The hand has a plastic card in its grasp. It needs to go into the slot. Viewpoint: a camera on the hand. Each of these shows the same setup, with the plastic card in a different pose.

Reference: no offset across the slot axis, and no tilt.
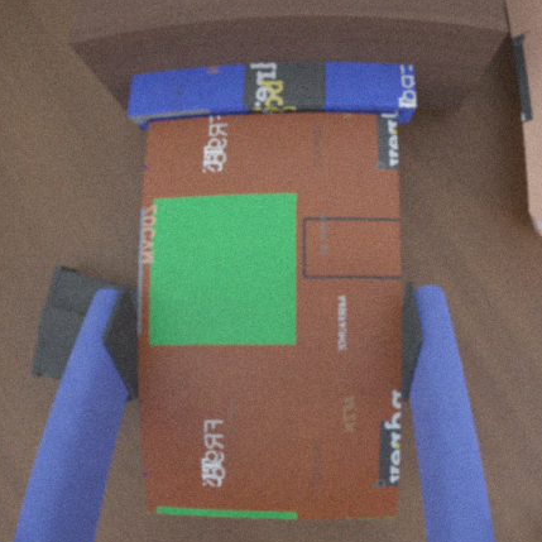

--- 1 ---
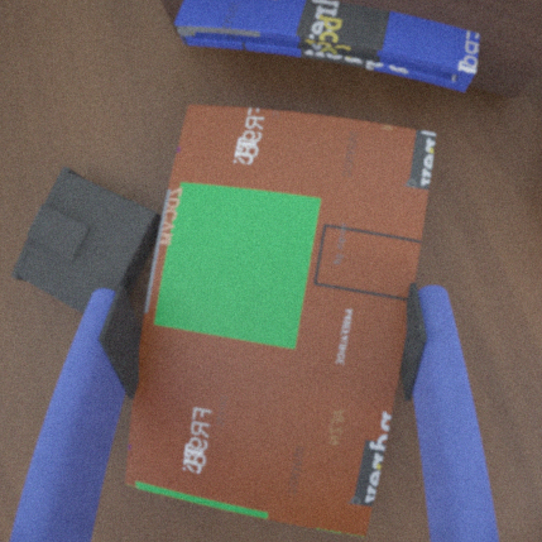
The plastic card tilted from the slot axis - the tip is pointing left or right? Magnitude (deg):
left, 2°

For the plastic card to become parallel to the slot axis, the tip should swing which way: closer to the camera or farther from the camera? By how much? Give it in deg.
farther, 2°

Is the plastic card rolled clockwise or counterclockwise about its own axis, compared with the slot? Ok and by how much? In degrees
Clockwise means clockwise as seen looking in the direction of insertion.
counterclockwise, 4°

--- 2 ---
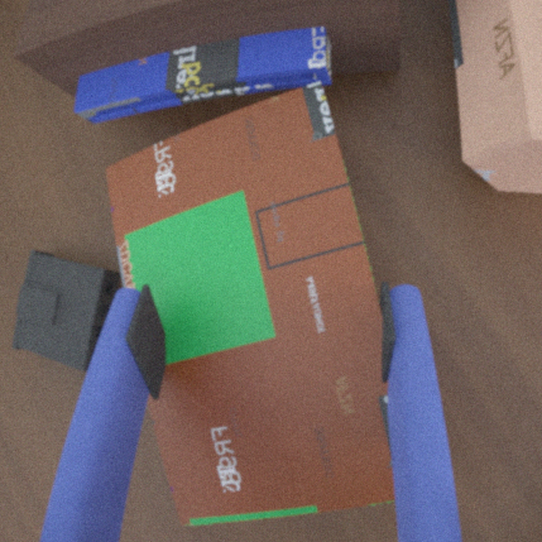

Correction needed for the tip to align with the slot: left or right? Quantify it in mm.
left, 2.8 mm

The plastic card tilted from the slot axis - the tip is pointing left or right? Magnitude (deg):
left, 12°

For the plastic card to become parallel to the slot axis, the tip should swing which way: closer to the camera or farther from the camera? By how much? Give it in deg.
closer, 4°

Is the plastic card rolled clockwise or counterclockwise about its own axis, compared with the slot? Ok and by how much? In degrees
counterclockwise, 5°

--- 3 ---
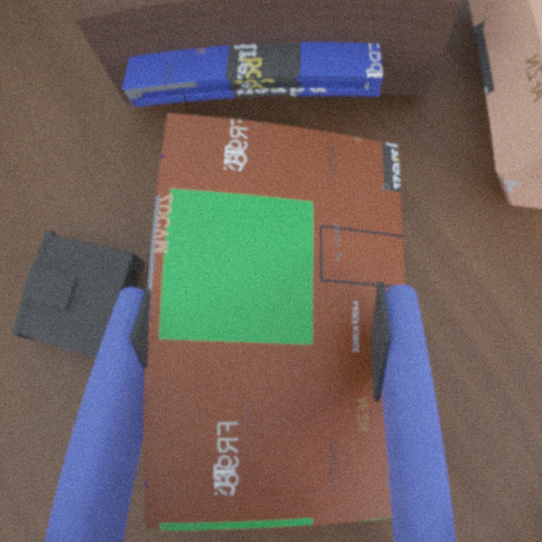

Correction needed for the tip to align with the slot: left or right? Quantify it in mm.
left, 9.2 mm

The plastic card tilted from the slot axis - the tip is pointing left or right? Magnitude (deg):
0°

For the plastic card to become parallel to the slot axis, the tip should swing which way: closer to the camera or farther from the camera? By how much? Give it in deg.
0°

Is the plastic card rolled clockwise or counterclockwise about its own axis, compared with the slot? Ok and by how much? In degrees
clockwise, 17°

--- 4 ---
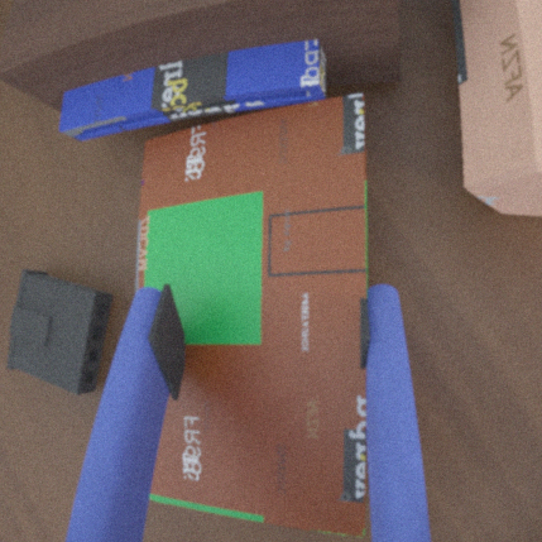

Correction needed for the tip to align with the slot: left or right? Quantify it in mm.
left, 13.4 mm

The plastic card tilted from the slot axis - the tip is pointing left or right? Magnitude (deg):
right, 1°

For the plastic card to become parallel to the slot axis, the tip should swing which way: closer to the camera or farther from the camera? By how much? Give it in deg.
closer, 2°

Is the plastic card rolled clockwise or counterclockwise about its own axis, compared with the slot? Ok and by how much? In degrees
counterclockwise, 10°

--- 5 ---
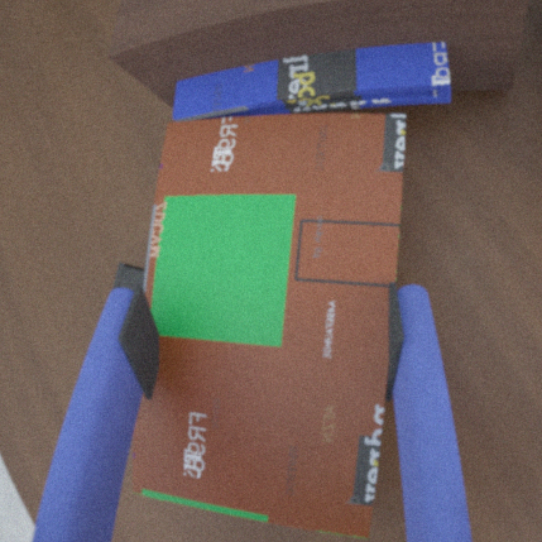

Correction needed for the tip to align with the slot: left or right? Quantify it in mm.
right, 5.8 mm

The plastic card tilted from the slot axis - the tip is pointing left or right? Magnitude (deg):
right, 5°

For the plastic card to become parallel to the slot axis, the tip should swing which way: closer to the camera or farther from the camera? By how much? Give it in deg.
farther, 2°

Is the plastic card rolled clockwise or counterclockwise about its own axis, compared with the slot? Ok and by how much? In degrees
clockwise, 3°

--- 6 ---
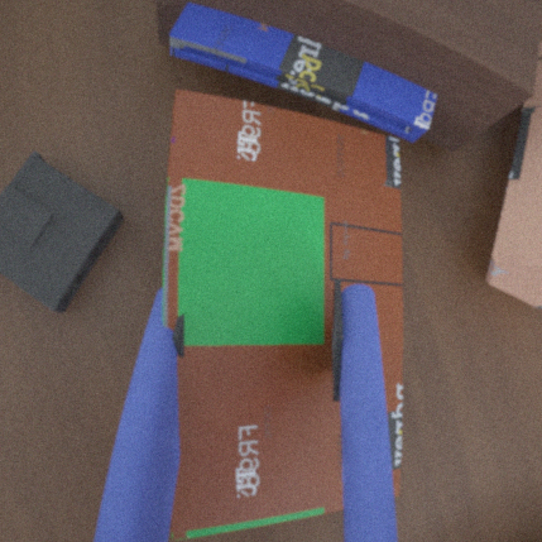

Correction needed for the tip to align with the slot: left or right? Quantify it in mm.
left, 2.5 mm

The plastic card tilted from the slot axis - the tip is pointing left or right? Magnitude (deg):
left, 17°

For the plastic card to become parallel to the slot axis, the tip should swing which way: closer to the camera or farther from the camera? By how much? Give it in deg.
farther, 2°

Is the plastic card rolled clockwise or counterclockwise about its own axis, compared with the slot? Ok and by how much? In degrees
clockwise, 17°

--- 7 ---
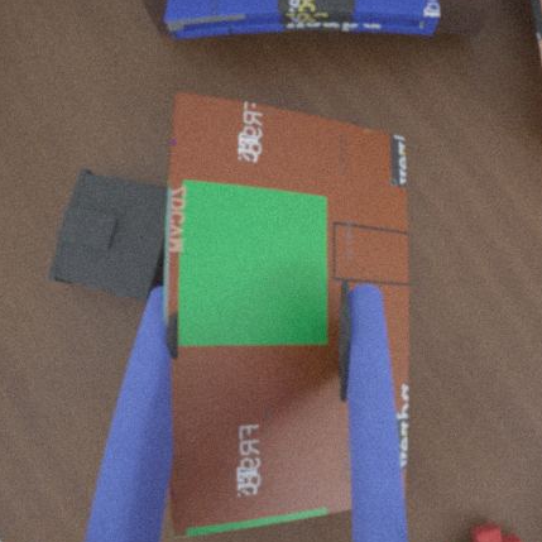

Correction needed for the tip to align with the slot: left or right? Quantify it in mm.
left, 0.2 mm

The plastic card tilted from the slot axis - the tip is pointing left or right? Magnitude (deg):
0°

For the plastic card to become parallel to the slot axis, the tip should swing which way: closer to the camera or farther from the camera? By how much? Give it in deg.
0°

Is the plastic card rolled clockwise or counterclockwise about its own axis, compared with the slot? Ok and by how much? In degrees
clockwise, 28°
